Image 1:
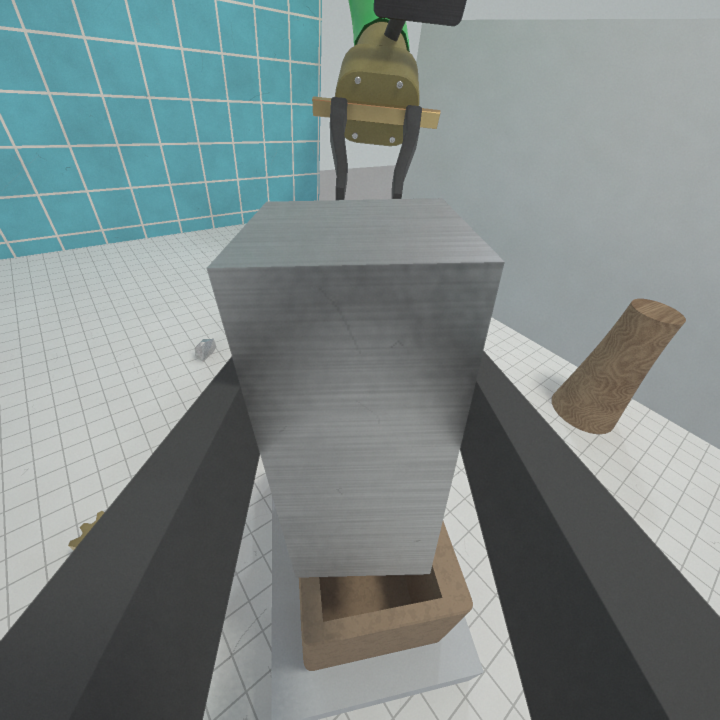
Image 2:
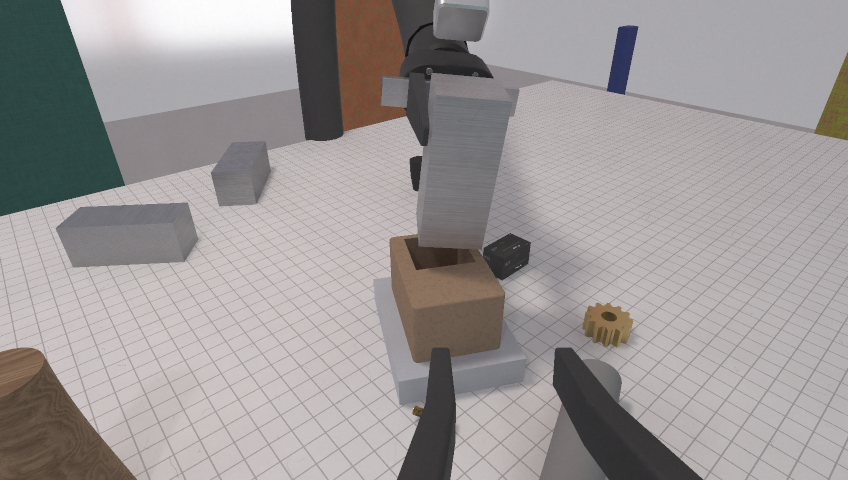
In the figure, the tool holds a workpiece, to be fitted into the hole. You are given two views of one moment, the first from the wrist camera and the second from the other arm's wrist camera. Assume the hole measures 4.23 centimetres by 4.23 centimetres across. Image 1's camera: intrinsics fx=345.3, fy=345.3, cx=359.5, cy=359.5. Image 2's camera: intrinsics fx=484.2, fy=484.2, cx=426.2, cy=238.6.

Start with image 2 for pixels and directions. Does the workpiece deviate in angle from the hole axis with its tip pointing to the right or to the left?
left
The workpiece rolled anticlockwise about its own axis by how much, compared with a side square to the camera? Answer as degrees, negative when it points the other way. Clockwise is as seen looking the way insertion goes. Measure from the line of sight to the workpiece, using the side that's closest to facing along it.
10
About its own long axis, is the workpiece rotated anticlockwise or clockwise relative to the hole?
clockwise
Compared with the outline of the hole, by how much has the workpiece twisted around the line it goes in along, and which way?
Clockwise, 10°.
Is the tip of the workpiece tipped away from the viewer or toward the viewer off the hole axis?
away
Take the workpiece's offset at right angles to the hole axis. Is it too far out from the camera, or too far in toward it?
Too far in toward the camera, 3.3 mm.
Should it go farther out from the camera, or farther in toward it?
Farther out from the camera, 3.3 mm.
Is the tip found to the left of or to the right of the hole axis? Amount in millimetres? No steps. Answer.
right, 6.1 mm
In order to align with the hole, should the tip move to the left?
yes
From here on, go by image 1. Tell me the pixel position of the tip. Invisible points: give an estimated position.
[361, 512]
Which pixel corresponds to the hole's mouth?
[371, 544]
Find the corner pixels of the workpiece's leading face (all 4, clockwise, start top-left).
[309, 465], [411, 462], [430, 574], [295, 577]
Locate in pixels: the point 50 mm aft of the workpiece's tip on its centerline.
[359, 413]
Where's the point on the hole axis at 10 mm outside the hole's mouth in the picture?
[375, 533]
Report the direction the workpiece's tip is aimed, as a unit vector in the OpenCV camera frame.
[0.01, 0.81, 0.59]
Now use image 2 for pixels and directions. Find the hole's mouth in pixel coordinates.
[438, 250]
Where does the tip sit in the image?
[447, 230]
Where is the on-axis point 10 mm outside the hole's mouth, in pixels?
[438, 238]
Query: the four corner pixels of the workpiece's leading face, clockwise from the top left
[416, 212], [472, 216], [481, 249], [418, 246]
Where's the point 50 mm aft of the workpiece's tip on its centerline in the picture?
[457, 165]
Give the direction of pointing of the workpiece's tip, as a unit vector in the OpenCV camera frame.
[-0.11, 0.82, 0.56]
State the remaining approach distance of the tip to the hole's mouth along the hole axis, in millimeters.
18.1 mm
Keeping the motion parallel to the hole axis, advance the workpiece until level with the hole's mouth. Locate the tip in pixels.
[446, 252]
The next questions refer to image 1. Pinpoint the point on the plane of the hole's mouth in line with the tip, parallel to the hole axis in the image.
[357, 534]
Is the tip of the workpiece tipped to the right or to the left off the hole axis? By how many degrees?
right, 7°
